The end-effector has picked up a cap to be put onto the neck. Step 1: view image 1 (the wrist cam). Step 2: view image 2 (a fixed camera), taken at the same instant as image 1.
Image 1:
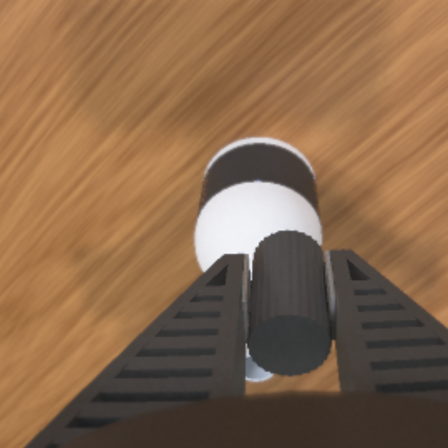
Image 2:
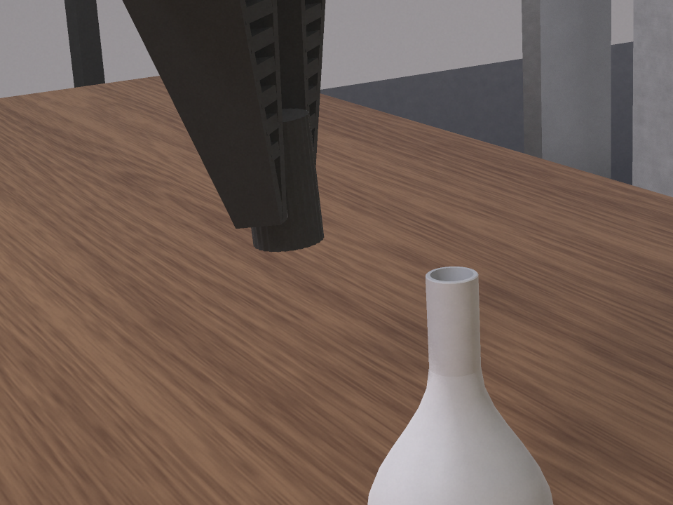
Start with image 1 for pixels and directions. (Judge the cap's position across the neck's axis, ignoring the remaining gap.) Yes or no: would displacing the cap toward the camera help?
No

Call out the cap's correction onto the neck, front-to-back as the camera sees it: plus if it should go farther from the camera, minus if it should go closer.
+36.8 mm

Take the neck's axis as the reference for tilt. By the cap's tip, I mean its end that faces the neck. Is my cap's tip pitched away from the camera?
Yes.

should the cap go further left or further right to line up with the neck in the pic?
further left

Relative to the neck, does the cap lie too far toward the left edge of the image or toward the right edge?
It lies too far toward the right edge.
